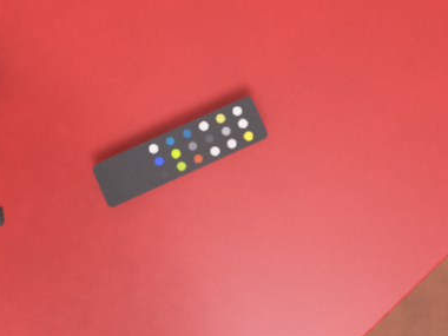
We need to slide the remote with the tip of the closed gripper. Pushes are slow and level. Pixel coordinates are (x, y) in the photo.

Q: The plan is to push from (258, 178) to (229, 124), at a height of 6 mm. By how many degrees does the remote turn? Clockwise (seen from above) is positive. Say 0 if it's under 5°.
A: -20

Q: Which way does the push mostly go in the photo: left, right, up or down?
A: up
